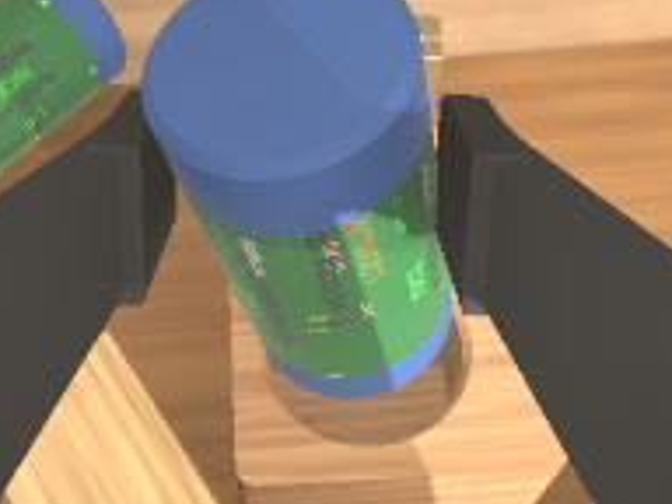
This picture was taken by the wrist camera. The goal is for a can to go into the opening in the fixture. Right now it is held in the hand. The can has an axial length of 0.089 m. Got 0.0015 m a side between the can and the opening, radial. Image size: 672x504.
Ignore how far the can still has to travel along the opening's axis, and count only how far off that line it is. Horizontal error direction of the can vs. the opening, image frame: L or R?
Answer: L

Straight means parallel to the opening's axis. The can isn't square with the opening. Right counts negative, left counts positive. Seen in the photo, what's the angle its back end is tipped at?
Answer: 11°
